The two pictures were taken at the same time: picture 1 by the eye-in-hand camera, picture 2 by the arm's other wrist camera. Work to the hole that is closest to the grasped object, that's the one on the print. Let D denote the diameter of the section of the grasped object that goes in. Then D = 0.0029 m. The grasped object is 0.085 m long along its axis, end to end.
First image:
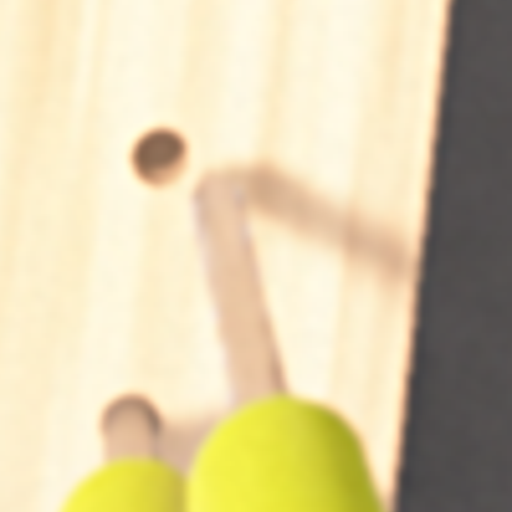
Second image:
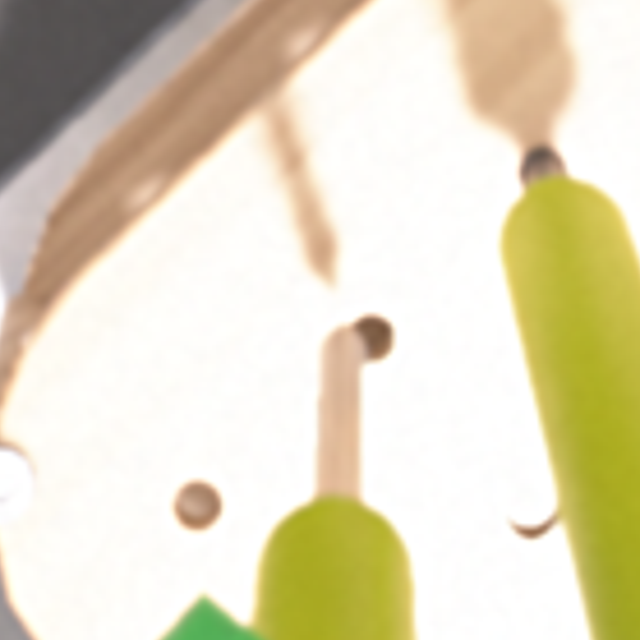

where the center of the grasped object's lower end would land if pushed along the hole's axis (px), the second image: (340, 311)
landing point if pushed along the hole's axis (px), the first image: (206, 155)
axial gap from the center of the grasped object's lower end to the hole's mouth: 1.7 mm
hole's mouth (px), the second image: (371, 338)
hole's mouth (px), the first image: (159, 157)
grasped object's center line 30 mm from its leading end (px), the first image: (275, 465)
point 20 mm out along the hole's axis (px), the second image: (389, 503)

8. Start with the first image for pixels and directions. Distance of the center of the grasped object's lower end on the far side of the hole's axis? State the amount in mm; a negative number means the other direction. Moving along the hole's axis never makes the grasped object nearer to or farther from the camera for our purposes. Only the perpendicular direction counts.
0.2

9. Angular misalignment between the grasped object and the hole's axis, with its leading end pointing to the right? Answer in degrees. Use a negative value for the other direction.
-4

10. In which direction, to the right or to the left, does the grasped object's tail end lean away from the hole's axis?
right
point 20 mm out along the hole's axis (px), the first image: (168, 337)
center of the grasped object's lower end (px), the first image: (207, 169)
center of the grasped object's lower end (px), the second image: (341, 323)
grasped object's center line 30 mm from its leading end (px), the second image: (335, 562)
